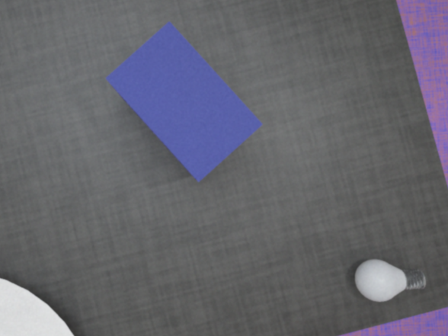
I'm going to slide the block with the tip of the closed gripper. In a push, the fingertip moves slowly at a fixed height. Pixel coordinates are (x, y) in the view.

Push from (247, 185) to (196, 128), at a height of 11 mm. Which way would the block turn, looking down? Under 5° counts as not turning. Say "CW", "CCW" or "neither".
neither
